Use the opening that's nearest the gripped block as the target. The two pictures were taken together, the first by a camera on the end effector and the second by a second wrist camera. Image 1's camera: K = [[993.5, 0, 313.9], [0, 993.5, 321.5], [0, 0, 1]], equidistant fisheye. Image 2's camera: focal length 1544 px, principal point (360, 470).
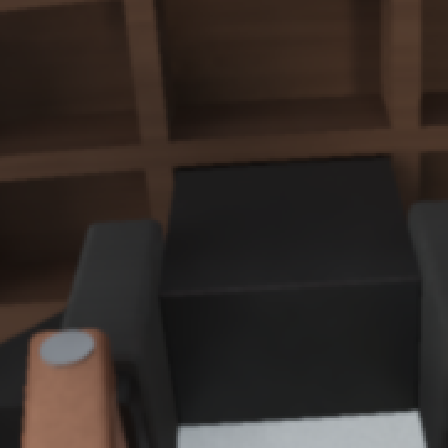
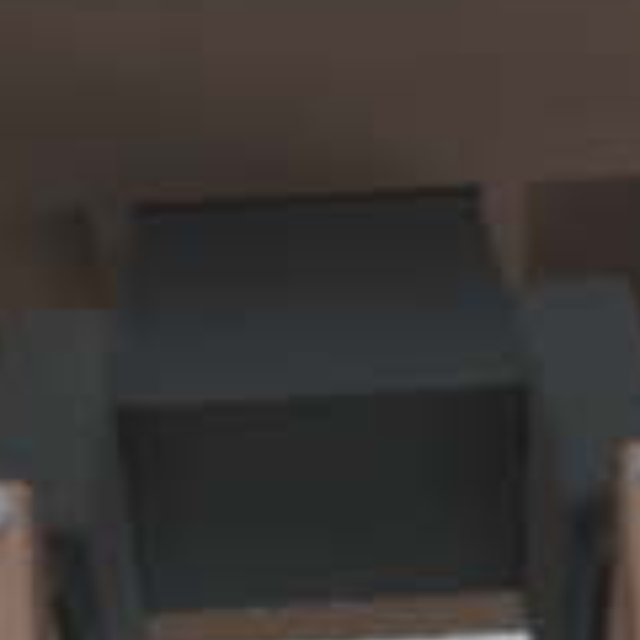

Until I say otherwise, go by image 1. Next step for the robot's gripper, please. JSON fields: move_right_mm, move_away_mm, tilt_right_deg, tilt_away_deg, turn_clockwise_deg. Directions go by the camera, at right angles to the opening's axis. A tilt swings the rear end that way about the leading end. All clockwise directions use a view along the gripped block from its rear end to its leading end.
{"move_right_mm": 0.0, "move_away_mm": 0.0, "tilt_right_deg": 0, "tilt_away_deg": 0, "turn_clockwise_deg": 0}
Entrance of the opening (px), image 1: (286, 225)
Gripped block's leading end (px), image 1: (286, 225)
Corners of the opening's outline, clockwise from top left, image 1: (172, 166), (392, 153), (392, 280), (187, 293)
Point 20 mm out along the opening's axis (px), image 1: (292, 318)
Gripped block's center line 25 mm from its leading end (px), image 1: (293, 347)
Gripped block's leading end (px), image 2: (315, 301)
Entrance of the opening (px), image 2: (315, 300)
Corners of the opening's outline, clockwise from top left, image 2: (133, 204), (483, 184), (482, 387), (160, 407)
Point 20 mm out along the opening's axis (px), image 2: (324, 444)
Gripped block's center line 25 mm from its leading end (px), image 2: (327, 489)
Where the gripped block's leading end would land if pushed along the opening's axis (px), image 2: (315, 300)
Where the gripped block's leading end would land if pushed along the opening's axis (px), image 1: (286, 225)
